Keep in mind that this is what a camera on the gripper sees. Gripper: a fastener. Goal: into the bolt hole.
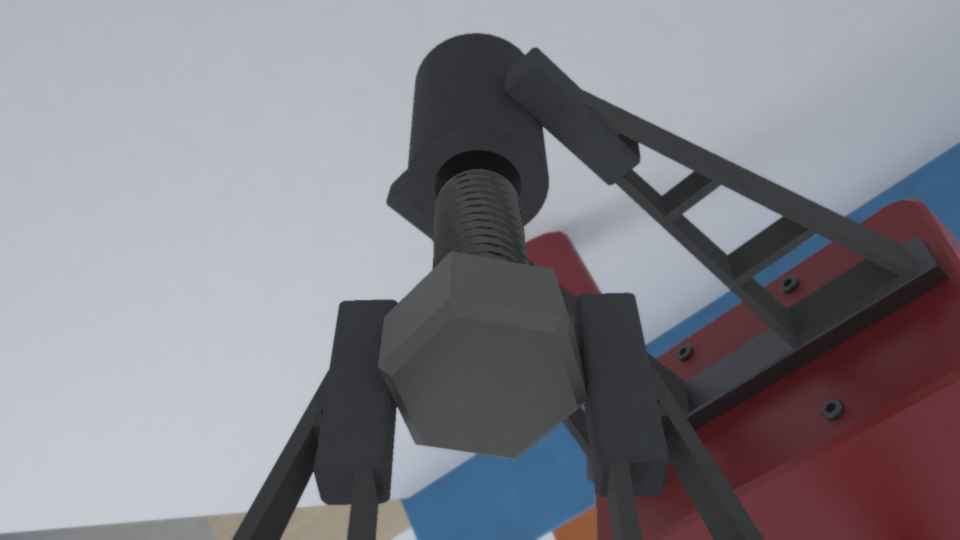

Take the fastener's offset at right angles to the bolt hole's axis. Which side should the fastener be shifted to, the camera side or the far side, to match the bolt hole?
The far side, 2.2 mm.
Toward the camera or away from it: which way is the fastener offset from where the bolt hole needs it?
Toward
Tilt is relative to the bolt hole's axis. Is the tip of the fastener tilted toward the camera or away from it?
away
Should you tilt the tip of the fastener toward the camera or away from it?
toward
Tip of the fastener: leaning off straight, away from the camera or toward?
Away
